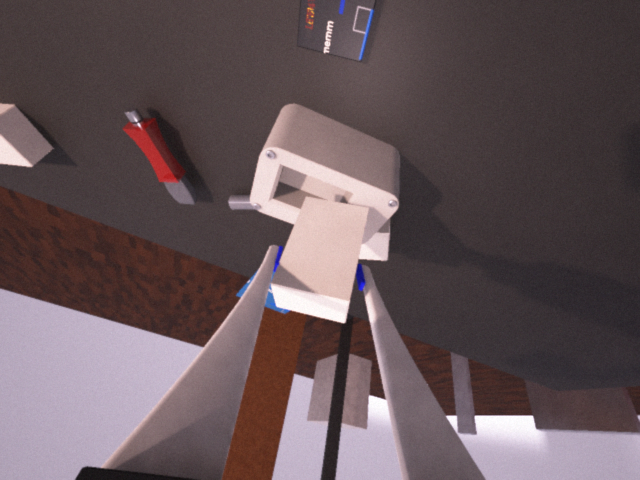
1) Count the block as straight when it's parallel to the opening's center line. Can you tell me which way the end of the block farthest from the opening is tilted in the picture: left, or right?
Left
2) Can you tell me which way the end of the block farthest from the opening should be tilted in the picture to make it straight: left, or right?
Right
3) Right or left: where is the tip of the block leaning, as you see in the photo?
right
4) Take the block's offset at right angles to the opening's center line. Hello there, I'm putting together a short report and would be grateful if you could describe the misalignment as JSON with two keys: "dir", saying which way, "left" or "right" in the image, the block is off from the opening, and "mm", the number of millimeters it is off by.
{"dir": "right", "mm": 17.4}
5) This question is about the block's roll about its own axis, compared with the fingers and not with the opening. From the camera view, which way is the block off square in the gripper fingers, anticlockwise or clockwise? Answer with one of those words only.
anticlockwise
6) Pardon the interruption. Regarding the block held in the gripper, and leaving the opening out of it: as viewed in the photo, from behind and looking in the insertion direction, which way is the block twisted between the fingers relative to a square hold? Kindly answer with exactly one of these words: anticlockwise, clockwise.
anticlockwise
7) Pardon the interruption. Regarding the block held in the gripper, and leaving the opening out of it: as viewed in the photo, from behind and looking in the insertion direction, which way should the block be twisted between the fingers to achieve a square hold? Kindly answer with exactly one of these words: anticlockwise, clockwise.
clockwise
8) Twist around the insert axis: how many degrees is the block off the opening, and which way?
20°, counterclockwise
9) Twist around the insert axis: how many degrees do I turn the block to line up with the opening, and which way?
20°, clockwise
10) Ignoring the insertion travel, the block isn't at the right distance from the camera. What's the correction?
Bring it closer to the camera.
